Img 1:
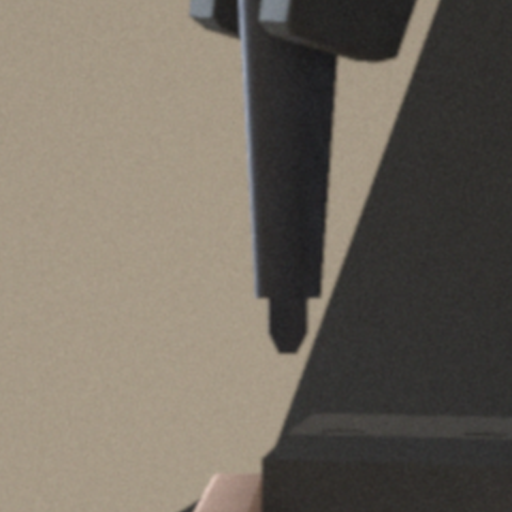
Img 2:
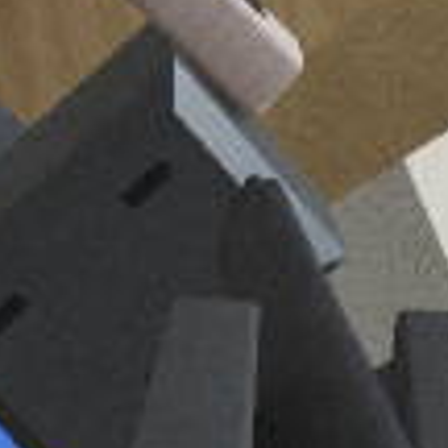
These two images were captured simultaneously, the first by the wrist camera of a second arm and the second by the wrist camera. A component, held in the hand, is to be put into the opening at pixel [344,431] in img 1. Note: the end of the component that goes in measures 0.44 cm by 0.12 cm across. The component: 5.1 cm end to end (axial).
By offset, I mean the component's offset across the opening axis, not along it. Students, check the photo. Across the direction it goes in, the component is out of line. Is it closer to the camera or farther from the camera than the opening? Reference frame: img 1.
Farther
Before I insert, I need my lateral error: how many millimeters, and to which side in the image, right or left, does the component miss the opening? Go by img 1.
6 mm, left
